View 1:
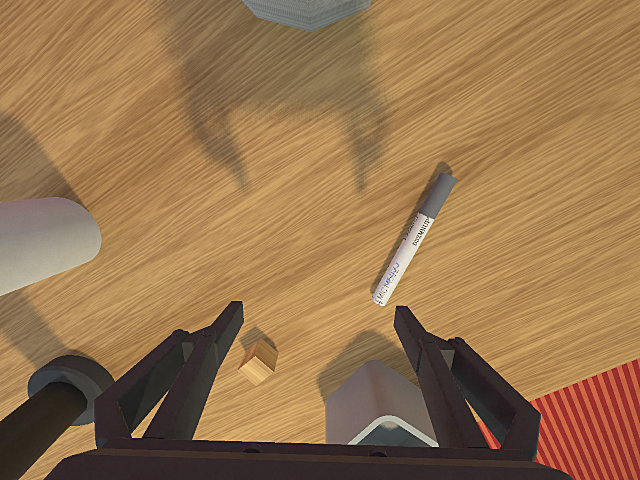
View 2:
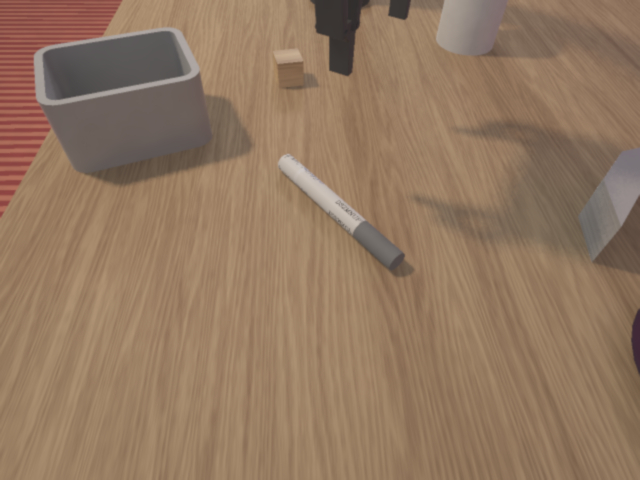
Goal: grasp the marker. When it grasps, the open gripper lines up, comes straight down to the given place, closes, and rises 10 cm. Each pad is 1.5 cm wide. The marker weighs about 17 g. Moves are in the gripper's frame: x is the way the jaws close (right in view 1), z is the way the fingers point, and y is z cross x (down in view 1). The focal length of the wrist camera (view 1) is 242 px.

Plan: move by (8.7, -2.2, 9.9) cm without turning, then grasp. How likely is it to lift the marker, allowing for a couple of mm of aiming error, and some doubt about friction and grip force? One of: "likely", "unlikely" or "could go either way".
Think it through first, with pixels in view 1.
Open fingertips: (359, 239) and (456, 242)
Their height above the table: 0.4 cm
Way in: clear.
The fingers overlap it by 1.2 cm from their tips.
Width at the pads: 2.2 cm
Once gripped, the pads press on it head-on.
Weight: about 17 g
Center of mass: (410, 243), 0.1 cm horizontally from the middle of where it's gripped
The pads can hold that.
Answer: likely

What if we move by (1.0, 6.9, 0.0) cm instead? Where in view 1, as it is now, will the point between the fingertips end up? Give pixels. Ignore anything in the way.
(330, 398)

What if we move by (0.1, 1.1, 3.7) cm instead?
(320, 299)

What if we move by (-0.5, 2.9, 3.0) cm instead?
(312, 324)

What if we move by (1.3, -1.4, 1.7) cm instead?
(337, 283)
